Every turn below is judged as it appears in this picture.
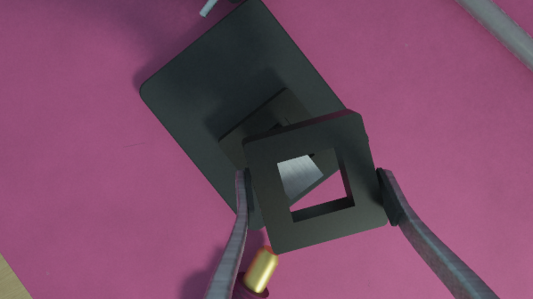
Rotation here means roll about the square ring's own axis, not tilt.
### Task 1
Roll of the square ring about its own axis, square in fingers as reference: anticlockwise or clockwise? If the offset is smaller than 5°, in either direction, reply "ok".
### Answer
Anticlockwise
